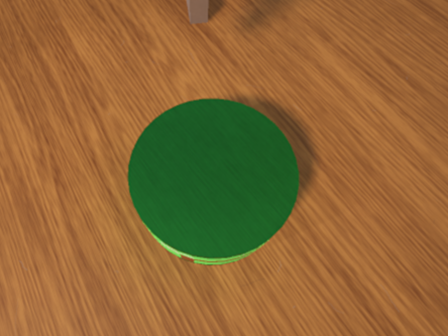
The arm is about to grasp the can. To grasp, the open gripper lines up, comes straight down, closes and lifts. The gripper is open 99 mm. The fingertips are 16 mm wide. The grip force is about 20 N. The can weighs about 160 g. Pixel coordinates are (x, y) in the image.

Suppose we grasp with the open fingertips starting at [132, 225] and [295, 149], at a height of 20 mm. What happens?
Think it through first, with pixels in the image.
Way in: clear.
The fingers overlap it by 15 mm from their tips.
Width at the pads: 84 mm
Once gripped, the pads press on it head-on.
Weight: about 160 g
Center of mass: [211, 180], 5 mm horizontally from the middle of where it's gripped
The pads can hold that.
Answer: It's held firmly, and lifts cleanly.
